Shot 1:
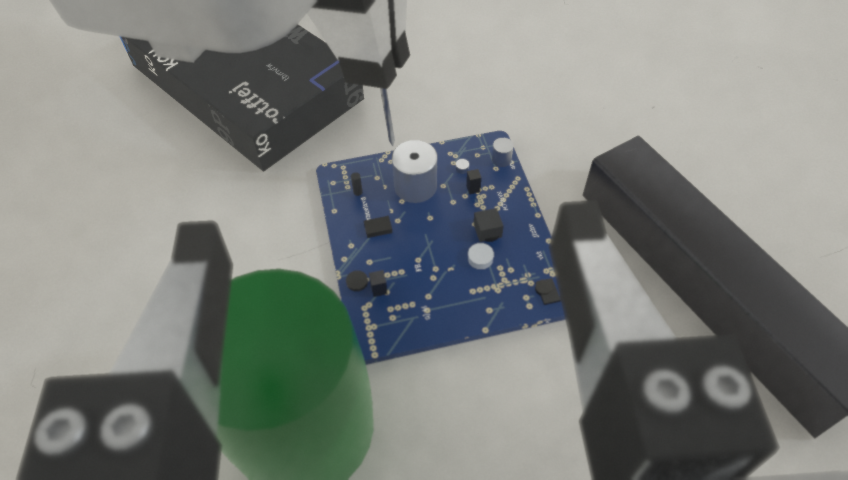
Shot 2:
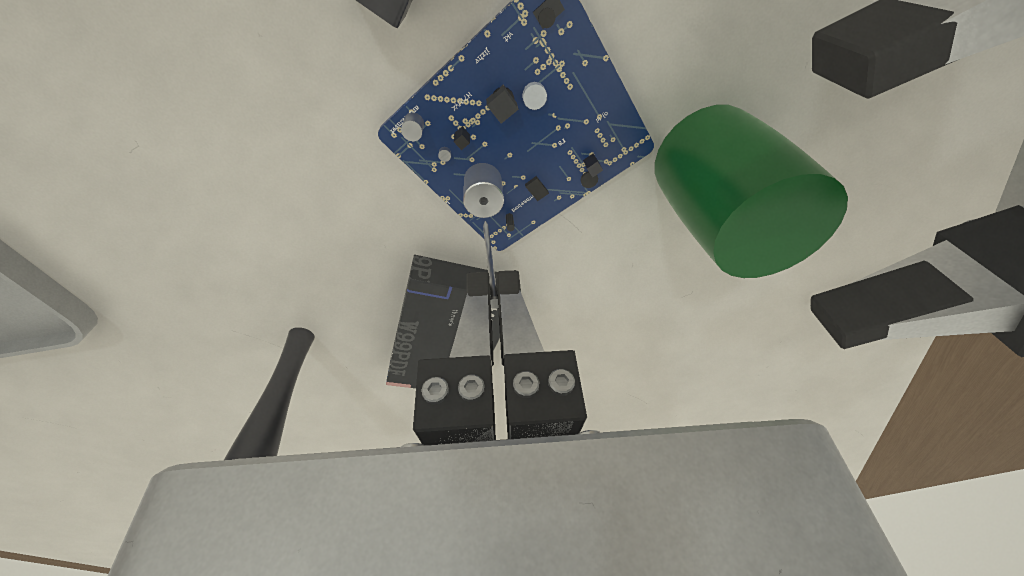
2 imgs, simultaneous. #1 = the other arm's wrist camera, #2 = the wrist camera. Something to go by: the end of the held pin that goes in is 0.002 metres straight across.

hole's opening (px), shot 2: [483, 201]

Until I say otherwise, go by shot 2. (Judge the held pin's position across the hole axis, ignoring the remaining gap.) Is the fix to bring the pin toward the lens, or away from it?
Toward the lens, 7.5 mm.

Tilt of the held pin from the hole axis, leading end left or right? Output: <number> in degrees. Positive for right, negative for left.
-2.5

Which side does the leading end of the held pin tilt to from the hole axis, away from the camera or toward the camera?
toward

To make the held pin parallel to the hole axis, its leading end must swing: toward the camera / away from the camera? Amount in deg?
2.4 deg away
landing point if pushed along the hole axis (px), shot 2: [485, 218]
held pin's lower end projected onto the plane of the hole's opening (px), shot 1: [393, 149]
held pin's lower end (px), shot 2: [485, 221]
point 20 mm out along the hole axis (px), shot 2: [485, 233]
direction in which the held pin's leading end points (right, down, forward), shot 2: [-0.12, -0.71, 0.69]
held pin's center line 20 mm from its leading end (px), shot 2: [489, 256]
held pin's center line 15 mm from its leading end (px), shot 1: [387, 113]
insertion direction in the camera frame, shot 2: [-0.07, -0.69, 0.72]
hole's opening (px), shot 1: [414, 156]
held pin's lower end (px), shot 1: [392, 146]
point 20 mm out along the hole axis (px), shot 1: [412, 111]
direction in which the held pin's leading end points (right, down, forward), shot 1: [0.07, 0.55, 0.83]

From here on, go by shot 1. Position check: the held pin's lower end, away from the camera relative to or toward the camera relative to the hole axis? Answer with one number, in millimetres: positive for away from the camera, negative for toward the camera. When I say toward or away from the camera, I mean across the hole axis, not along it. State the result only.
+3.3

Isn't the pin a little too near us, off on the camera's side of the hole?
No

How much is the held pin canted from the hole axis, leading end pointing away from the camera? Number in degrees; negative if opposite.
+1.1

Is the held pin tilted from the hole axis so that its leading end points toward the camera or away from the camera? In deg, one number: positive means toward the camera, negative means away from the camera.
-1.1
